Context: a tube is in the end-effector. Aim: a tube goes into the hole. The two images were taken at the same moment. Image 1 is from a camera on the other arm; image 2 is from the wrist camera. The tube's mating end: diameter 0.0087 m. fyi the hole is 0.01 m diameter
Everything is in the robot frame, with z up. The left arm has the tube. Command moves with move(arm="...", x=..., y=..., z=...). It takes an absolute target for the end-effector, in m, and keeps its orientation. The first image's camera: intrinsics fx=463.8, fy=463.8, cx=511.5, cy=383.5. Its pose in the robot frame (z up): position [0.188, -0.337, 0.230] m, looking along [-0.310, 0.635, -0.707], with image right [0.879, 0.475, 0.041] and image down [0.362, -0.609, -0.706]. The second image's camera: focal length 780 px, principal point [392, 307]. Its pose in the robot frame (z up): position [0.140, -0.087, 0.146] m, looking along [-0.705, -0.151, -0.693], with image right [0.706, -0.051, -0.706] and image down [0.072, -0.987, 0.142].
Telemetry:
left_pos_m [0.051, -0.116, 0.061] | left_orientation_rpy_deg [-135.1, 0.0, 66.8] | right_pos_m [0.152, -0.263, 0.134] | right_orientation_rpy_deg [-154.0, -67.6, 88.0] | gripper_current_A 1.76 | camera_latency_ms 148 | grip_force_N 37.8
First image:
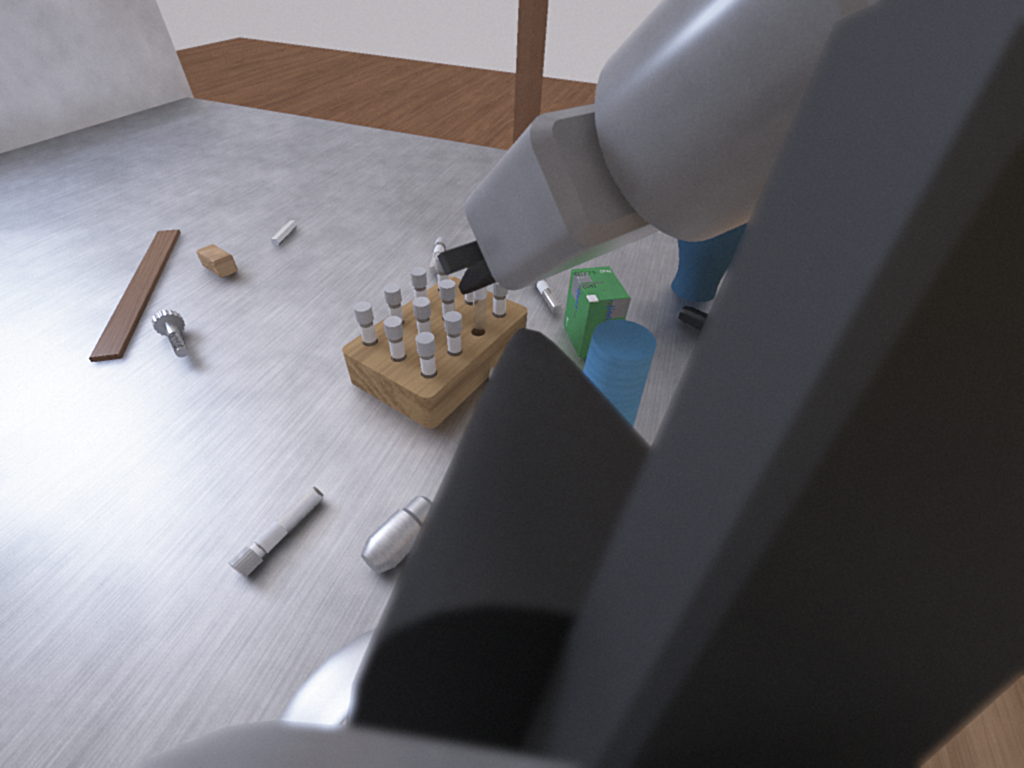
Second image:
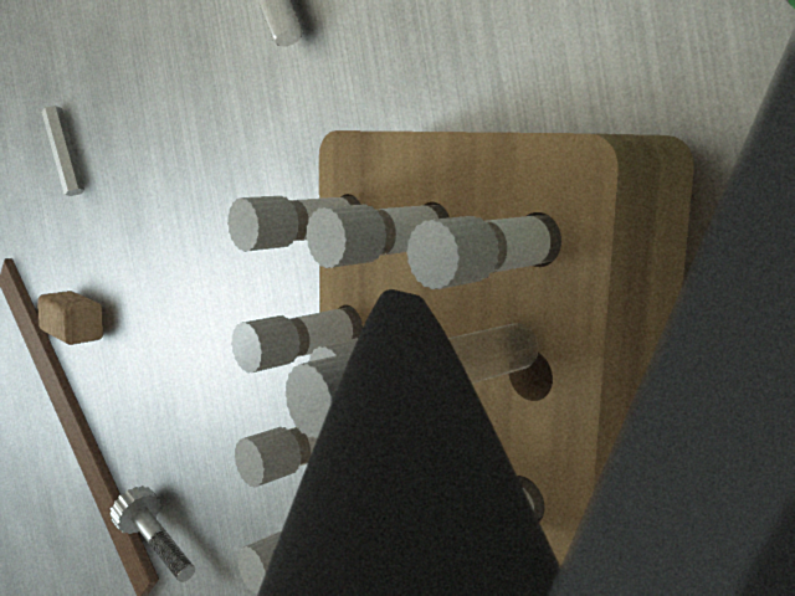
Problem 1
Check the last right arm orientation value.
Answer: [-154.0, -67.6, 88.0]
